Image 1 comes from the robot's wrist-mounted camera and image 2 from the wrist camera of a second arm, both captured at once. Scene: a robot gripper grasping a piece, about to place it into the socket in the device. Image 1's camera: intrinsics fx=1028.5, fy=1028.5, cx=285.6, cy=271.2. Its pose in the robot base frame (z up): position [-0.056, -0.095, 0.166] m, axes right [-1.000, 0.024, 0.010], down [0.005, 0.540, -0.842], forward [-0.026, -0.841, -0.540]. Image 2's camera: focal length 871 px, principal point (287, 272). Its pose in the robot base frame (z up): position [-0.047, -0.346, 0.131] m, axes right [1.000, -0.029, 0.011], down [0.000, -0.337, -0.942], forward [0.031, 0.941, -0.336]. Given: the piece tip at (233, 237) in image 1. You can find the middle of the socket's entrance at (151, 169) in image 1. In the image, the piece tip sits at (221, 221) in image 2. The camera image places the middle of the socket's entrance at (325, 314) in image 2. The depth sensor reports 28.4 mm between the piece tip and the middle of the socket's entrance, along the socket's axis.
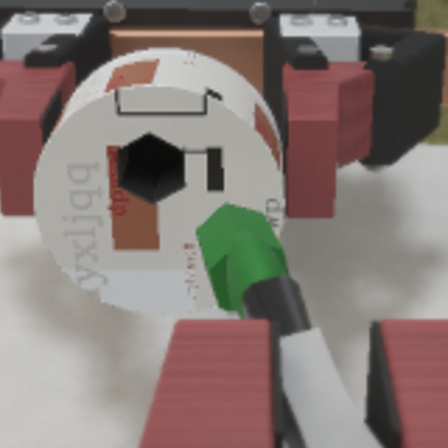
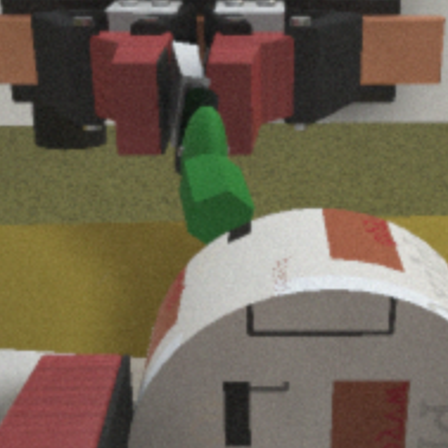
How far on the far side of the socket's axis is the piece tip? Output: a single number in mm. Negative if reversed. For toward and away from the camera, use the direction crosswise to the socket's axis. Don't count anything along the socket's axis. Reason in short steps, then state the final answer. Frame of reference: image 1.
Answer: Image 1: leading end at (233, 237), socket at (151, 169)
Image 2: leading end at (221, 221), socket at (325, 314)
Let g be the gap along the axis, d the offset away from image 1's camera, and s the offset to the right in image 1
s ≈ 13.6 mm
In image 1 it looks 6.3 mm out along the axis: 0.38 g + 0.92 d - 0.1 s = 6.3
In image 2 it looks 16.2 mm out along the axis: 0.47 g - 0.88 d - 0.01 s = 16.2
Solving: g = 28.4 mm, d = -3.4 mm
So: -3.4

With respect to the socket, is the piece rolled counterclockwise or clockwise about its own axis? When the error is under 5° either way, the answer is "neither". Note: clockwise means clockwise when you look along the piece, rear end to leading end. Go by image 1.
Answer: counterclockwise

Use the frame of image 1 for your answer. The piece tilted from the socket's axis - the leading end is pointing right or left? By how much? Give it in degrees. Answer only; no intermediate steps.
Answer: 9° left

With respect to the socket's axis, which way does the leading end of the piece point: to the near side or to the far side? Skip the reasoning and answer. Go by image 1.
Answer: far side

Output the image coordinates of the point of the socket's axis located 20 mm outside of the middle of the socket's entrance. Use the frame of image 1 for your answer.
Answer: (138, 219)

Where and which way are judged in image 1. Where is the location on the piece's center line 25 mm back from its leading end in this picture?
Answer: (264, 309)

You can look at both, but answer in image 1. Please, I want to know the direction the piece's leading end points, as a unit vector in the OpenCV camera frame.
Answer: [-0.19, -0.36, 0.91]

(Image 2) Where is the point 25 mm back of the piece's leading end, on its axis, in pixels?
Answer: (203, 157)

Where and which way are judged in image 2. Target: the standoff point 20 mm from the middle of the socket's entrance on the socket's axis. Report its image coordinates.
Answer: (315, 249)

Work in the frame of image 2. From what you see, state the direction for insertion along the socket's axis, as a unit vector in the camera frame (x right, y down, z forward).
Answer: [0.03, 0.43, -0.90]

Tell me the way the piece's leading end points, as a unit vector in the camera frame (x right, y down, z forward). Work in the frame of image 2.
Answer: [0.20, 0.50, -0.84]

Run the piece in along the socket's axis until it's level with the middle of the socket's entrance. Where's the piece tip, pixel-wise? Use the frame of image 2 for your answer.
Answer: (212, 307)

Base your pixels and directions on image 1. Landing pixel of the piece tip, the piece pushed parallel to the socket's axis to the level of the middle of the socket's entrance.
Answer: (236, 163)

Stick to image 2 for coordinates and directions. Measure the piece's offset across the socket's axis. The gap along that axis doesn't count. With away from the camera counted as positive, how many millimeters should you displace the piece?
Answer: 1.2 mm

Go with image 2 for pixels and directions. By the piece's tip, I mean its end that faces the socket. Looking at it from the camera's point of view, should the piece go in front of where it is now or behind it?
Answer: behind
